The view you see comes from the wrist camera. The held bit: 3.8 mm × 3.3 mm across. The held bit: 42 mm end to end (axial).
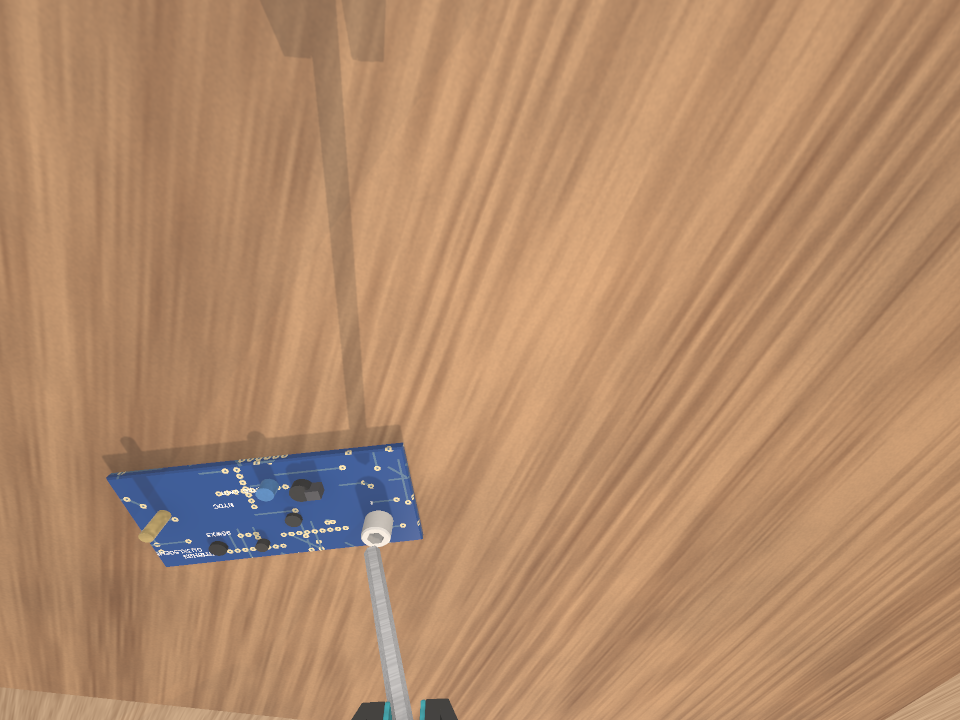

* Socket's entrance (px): (375, 538)
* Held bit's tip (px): (371, 550)
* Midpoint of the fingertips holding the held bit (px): (407, 718)
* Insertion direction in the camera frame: [-0.06, -0.46, 0.89]
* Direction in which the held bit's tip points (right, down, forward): [-0.37, -0.44, 0.82]
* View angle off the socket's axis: 51 degrees
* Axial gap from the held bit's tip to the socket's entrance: 3.8 mm
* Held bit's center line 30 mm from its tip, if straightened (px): (341, 697)
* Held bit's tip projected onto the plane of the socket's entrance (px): (374, 537)

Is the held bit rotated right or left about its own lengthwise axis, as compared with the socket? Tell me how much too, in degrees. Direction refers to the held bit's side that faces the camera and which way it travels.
Right, 7 degrees
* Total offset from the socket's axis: 0.5 mm
